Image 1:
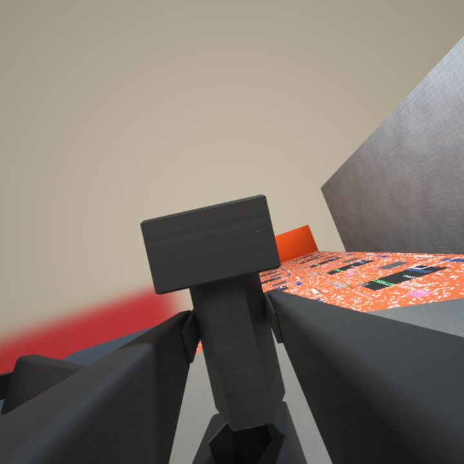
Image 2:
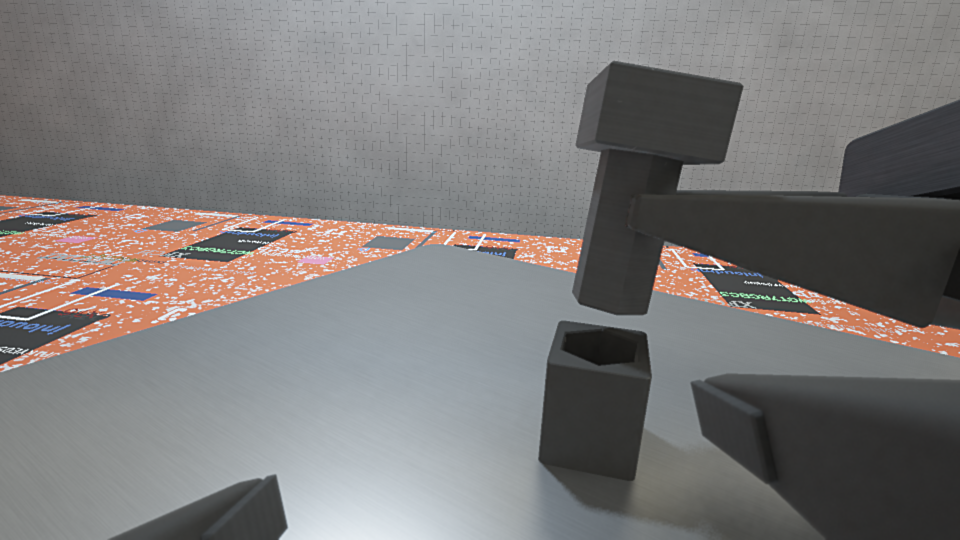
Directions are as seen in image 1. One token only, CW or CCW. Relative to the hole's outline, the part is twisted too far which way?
CCW
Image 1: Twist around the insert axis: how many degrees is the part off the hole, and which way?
12.3°, counterclockwise
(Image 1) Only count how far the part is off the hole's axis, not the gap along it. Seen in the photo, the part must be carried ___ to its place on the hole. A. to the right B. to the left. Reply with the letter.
B
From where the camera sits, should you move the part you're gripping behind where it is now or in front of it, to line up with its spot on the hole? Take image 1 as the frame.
Behind
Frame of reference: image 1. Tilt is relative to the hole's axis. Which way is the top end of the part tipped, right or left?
It's tipped right.
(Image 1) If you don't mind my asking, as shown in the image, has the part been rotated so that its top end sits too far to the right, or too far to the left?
Its top end sits 5.1° too far to the right.
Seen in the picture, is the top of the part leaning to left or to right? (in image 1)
right
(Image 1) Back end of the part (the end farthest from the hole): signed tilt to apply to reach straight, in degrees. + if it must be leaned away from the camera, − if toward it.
7.8°
